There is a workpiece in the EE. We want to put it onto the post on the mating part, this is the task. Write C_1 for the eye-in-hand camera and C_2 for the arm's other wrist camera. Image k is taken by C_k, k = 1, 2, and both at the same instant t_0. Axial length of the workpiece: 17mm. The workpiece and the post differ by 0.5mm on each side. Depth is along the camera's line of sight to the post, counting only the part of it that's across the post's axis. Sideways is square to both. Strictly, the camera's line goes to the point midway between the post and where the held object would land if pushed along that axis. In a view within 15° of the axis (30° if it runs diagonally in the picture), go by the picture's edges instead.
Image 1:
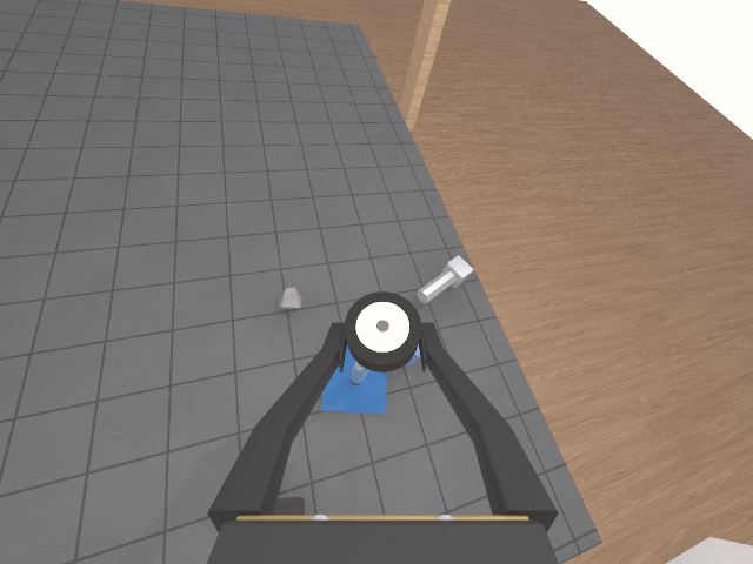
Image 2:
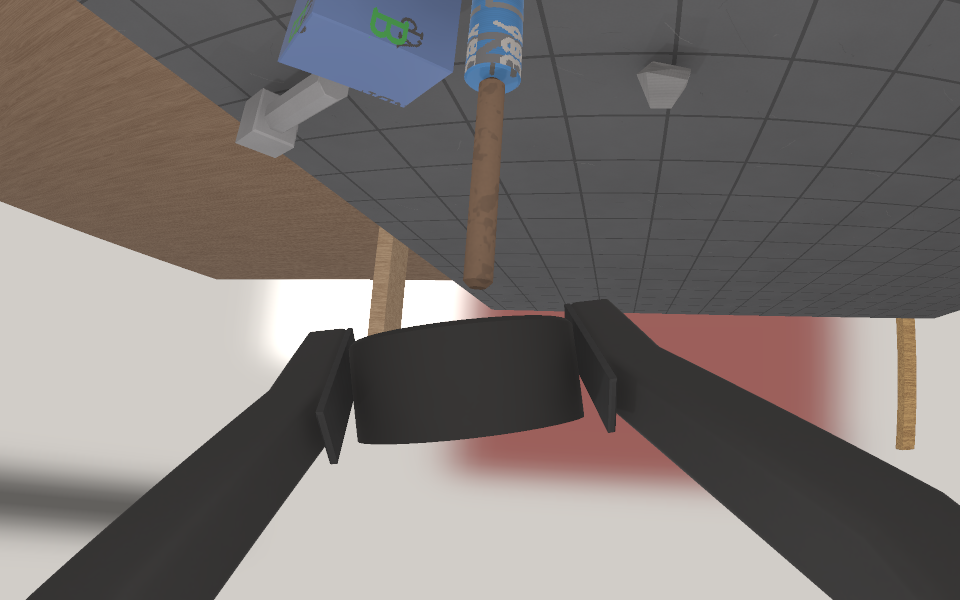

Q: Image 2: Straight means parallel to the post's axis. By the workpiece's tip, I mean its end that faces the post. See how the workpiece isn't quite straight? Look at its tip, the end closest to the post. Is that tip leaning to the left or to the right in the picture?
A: Left
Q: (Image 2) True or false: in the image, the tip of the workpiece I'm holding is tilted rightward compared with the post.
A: False
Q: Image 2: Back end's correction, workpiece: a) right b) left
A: b
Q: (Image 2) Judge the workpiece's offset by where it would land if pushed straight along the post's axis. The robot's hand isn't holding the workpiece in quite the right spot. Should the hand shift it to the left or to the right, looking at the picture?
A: It should shift it to the right.
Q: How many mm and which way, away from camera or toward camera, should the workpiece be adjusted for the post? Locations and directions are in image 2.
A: 1.5 mm away from the camera.
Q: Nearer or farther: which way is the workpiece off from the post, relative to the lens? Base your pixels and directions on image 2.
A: Nearer
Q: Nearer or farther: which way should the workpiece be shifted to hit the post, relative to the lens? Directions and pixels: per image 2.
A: Farther
